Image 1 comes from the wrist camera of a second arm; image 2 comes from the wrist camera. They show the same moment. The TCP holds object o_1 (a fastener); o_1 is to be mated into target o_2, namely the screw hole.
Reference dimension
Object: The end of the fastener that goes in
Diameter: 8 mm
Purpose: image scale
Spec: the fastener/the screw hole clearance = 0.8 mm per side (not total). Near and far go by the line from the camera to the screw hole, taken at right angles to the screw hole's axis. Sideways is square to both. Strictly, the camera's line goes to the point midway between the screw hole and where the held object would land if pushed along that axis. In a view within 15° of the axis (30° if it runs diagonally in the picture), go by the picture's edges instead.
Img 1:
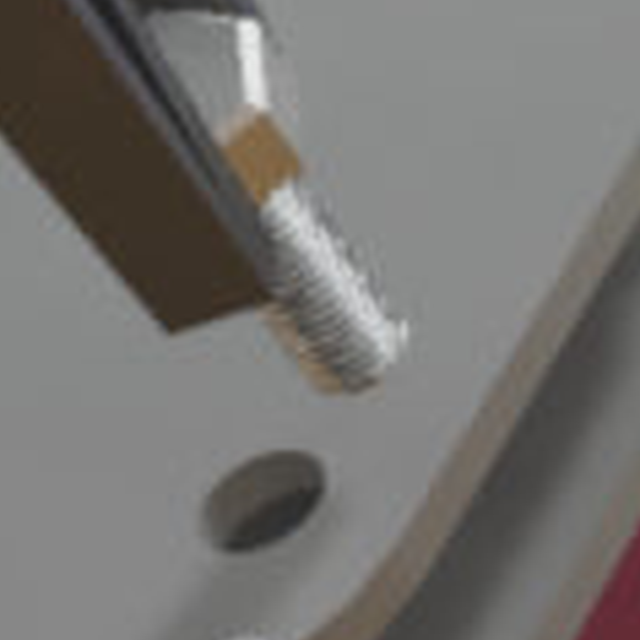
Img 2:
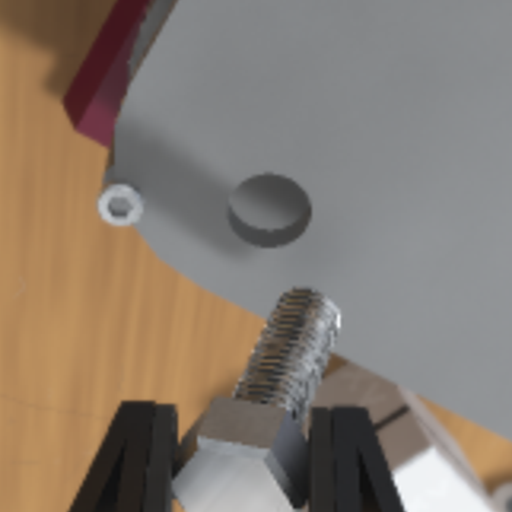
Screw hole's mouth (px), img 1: (261, 501)
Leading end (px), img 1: (355, 350)
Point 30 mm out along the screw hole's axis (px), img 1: (61, 191)
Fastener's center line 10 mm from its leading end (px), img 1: (298, 273)
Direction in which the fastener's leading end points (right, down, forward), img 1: [0.20, 0.55, 0.81]
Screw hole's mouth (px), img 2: (269, 211)
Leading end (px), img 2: (308, 314)
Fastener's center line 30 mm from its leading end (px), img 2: (236, 485)
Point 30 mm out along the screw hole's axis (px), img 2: (264, 367)
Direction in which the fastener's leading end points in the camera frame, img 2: [0.28, -0.59, 0.76]
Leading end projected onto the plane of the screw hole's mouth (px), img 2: (307, 284)
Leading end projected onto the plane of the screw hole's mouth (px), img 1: (392, 412)
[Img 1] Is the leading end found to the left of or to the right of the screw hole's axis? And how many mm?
Right, 10.7 mm
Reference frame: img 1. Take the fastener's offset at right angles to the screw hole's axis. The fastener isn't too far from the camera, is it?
Yes, it is.
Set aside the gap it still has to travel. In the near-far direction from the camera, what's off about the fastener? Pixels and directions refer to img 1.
It's too far from the camera.
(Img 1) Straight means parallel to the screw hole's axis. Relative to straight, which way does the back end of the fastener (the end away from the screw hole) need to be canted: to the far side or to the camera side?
Far side
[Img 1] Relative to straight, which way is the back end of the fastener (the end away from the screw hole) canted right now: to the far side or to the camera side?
Camera side
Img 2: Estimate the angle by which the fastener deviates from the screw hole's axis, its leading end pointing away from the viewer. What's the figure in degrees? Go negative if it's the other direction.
-1
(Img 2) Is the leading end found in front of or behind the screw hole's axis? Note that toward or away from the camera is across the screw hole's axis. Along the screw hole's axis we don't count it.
Behind
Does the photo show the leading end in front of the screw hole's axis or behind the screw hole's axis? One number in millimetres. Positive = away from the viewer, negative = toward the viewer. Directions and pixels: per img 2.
9.7
